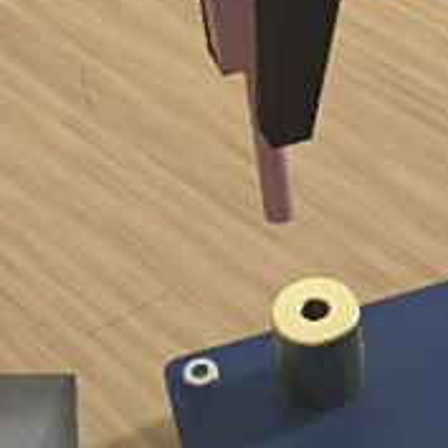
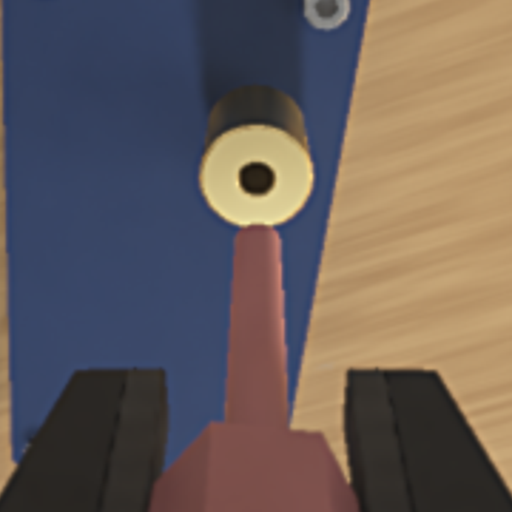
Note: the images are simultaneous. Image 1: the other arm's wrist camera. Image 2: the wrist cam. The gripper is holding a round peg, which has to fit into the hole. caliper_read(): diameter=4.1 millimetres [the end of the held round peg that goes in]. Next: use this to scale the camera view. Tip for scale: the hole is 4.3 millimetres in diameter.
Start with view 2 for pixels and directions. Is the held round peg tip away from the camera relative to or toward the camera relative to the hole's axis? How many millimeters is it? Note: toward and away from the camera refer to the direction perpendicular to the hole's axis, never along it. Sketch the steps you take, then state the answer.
View 2: leading end at (257,239), hole at (256,179)
View 1: leading end at (279,216), hole at (314,309)
Let g be the gap along the axis, d the offset away from view 2's camera, and s the offset to the right in view 2
s ≈ 0.1 mm
In view 2 it looks 5.4 mm out along the axis: 0.42 g + 0.91 d = 5.4
In view 1 it looks 13.1 mm out along the axis: 0.67 g + 0.24 d + 0.7 s = 13.1
Solving: g = 20.8 mm, d = -3.6 mm
Answer: toward, 3.6 mm
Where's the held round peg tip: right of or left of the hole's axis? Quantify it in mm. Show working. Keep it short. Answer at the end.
Leading end at (257,239), hole at (256,179)
Gap along the axis ≈ 20.6 mm
Pushed straight in, it lands at (256,152)
Its miss has a component of 0.9 px right
Scale that way ≈ 8.64 px/mm
Offset = 0.9 / 8.64 = 0.1 mm
Answer: right, 0.1 mm
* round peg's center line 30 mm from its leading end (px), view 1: (256,43)
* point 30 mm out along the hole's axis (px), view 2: (256,332)
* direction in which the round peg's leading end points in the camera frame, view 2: [0.00, -0.44, 0.90]
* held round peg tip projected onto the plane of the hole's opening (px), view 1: (293,317)
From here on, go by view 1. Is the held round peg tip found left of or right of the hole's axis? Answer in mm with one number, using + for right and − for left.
-3.3
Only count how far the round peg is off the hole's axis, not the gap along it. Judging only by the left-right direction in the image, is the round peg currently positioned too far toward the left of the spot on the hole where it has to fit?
Yes
